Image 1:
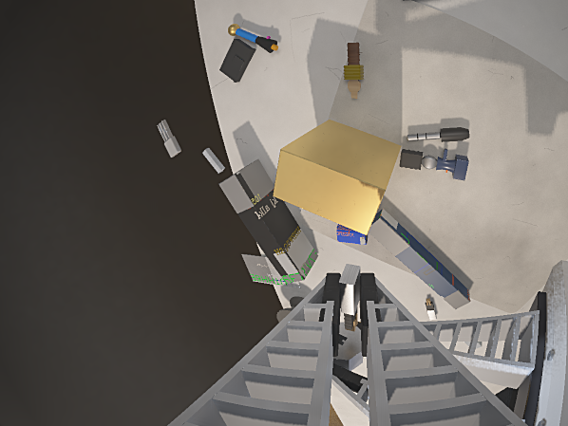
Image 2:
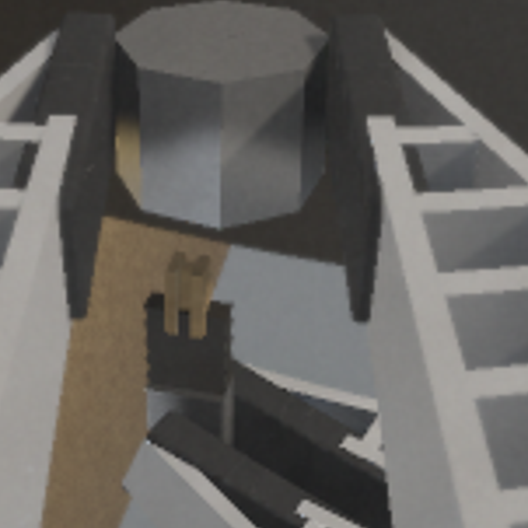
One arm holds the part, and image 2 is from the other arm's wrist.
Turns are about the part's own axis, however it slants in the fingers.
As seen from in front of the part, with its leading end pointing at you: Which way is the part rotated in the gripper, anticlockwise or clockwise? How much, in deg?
anticlockwise, 15.6°
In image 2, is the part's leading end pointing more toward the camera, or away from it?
toward
